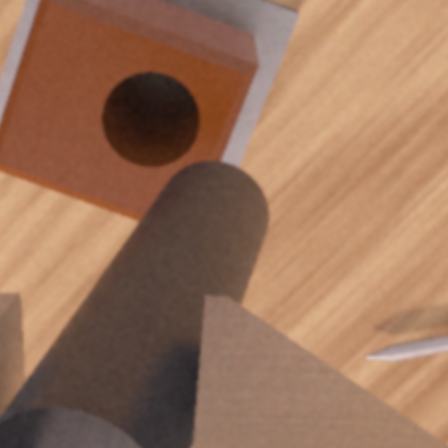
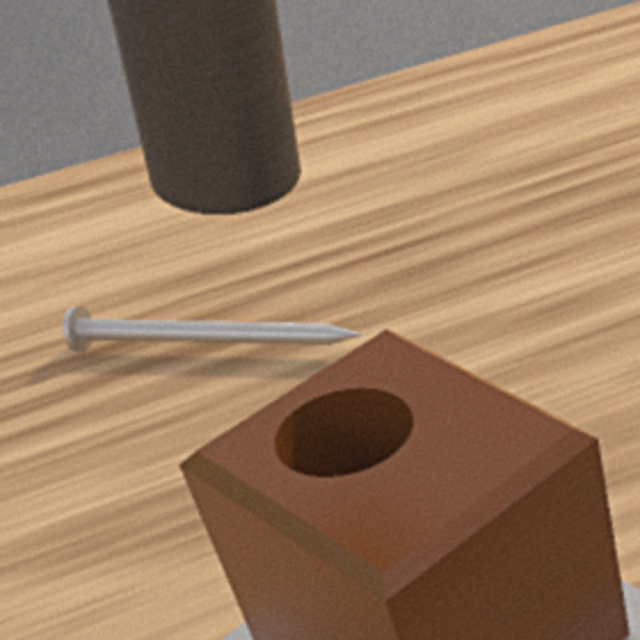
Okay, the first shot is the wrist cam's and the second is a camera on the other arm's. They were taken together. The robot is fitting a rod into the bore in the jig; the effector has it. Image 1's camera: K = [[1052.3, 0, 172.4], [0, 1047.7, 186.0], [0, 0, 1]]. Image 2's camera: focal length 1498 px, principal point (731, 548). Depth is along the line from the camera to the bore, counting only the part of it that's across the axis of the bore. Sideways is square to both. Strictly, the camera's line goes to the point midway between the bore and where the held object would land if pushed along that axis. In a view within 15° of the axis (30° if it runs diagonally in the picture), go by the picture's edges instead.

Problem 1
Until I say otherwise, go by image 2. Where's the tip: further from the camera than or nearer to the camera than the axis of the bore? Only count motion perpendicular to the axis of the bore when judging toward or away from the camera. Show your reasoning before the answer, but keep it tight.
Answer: Image 2: tip at (226, 173), bore at (344, 431)
Image 1: tip at (213, 214), bore at (150, 120)
Let g be the gap along the axis, d the offset away from image 2's camera, and s the offset to the right in image 2
s ≈ -3.8 mm
In image 2 it looks 32.1 mm out along the axis: 0.8 g + 0.6 d + 0.01 s = 32.1
In image 1 it looks 13.1 mm across the axis (right is positive): 0.86 d - 0.51 s = 13.1
Solving: g = 30.4 mm, d = 13.0 mm
So: Further

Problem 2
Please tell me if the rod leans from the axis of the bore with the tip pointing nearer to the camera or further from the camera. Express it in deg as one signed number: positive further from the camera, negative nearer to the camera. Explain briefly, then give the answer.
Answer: Tip at (226, 173)
10 mm back along its center line: (211, 95)
If it were straight, that would be at (199, 93)
The difference has a component of 3.7 px nearer to the camera
At about 3.99 px/mm, that's 3.7 / 3.99 = 0.9 mm
Its tail end leans asin(0.9 / 10) = 5° that way, so its tip points further from the camera
So: 5

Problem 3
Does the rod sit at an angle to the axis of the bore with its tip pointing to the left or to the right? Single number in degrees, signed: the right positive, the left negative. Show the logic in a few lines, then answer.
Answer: Tip at (226, 173)
10 mm back along its center line: (211, 95)
If it were straight, that would be at (199, 93)
The difference has a component of 10.8 px to the right
At about 9.3 px/mm, that's 10.8 / 9.3 = 1.2 mm
Its tail end leans asin(1.2 / 10) = 7° that way, so its tip points to the left
So: -7

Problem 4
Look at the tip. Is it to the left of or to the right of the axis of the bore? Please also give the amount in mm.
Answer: 3.8 mm left
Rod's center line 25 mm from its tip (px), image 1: (181, 276)
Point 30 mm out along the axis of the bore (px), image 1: (136, 166)
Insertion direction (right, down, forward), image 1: [0.05, -0.29, 0.96]
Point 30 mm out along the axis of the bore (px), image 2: (278, 222)
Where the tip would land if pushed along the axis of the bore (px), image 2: (295, 381)
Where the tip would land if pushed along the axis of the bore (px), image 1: (215, 160)
